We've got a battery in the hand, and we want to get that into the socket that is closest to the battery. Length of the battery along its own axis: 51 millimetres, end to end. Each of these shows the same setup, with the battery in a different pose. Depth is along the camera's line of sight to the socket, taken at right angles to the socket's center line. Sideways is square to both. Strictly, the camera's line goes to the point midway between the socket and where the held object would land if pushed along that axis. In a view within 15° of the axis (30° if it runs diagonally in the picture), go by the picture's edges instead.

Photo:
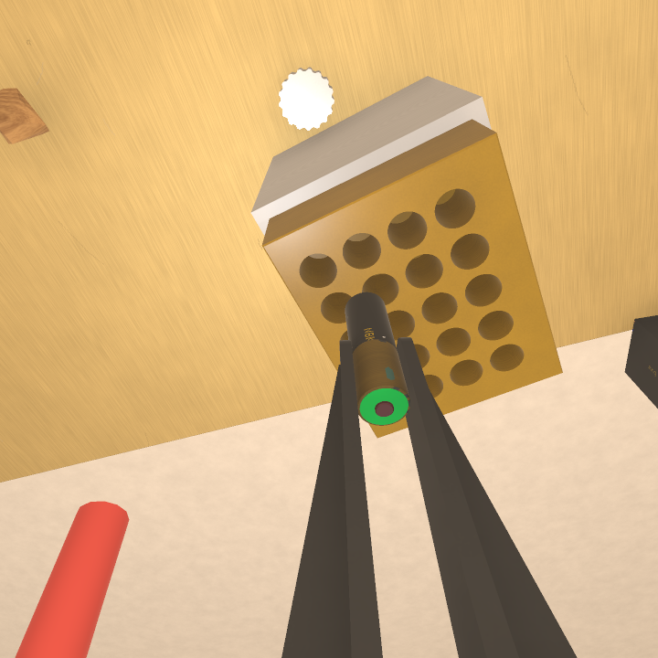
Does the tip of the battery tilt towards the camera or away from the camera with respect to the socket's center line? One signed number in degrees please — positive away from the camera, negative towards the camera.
-2
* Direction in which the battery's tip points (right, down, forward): [-0.04, -0.55, 0.83]
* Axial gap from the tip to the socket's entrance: 47.7 mm

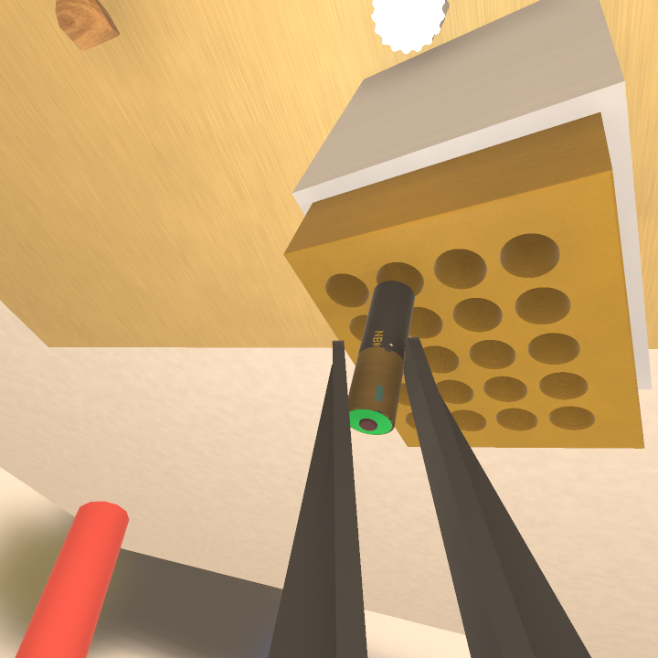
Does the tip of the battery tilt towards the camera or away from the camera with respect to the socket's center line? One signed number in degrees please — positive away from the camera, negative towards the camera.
-1
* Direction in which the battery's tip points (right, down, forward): [0.23, -0.75, 0.63]
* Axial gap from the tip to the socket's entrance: 7.2 mm

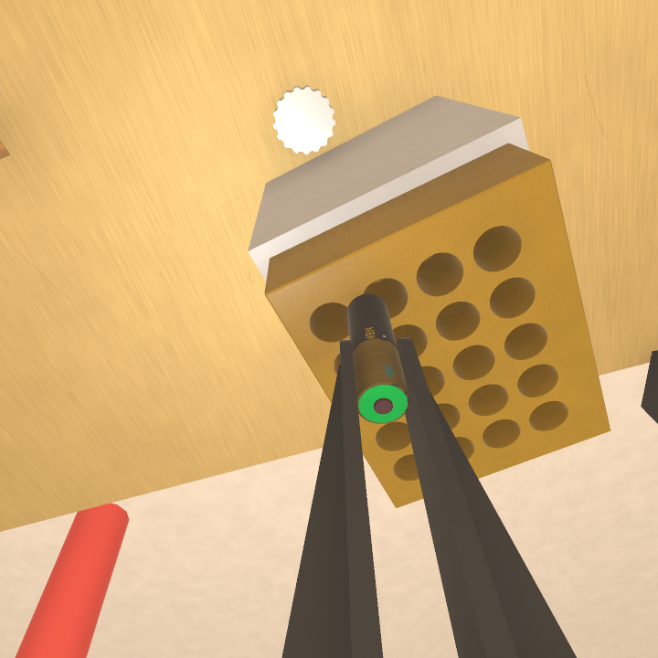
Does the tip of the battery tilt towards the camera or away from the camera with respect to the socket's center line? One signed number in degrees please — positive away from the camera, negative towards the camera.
-1
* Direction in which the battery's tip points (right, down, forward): [-0.01, -0.52, 0.85]
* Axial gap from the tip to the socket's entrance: 5.8 mm

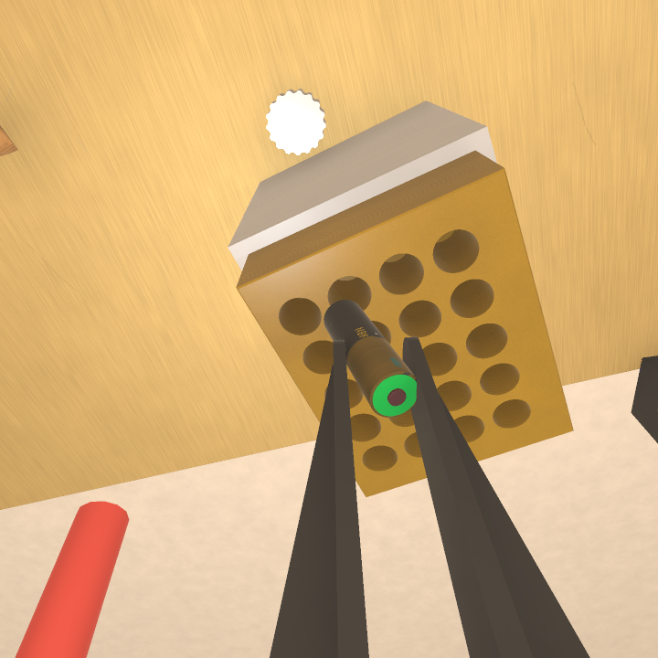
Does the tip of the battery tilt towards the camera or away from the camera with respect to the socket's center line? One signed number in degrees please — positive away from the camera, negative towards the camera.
+2
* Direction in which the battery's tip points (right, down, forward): [-0.25, -0.43, 0.87]
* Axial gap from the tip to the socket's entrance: 16.4 mm

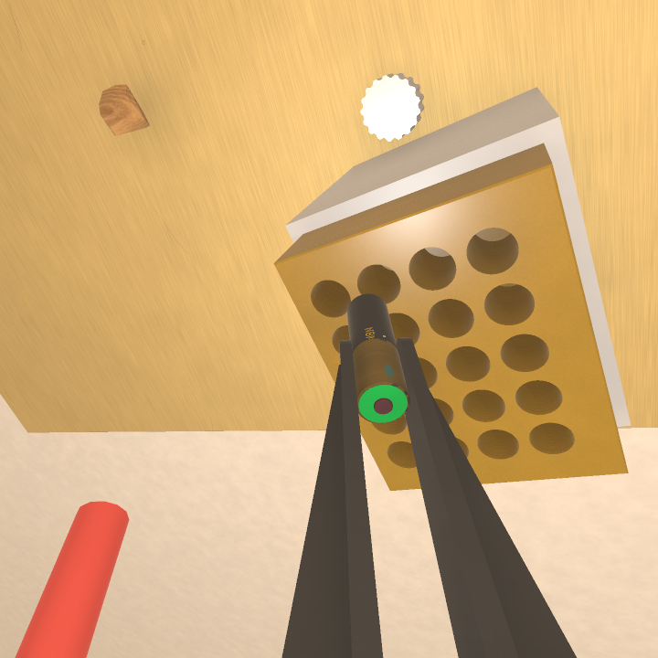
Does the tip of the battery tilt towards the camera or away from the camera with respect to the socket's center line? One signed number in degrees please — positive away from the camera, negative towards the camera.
+7
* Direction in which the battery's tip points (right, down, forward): [-0.01, -0.52, 0.85]
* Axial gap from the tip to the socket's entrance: 17.6 mm

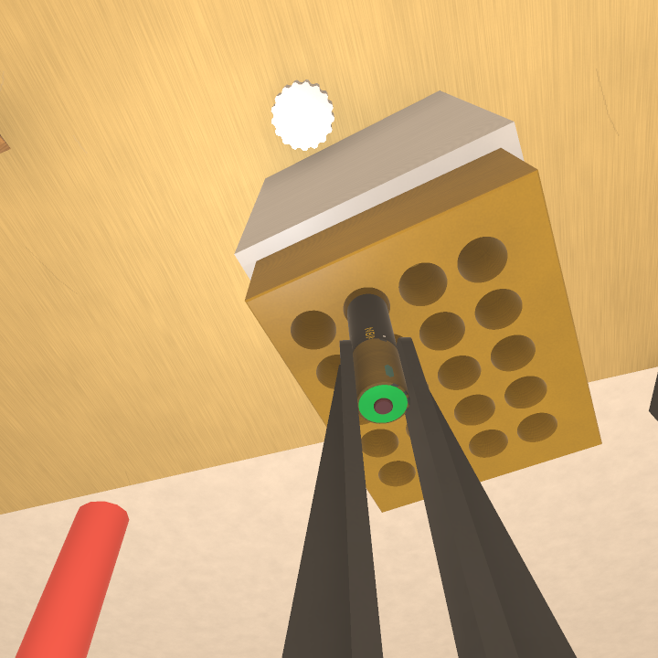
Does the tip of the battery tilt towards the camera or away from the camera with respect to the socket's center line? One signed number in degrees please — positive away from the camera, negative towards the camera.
0
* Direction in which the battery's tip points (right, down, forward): [-0.01, -0.52, 0.85]
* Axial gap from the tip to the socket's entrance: 2.1 mm
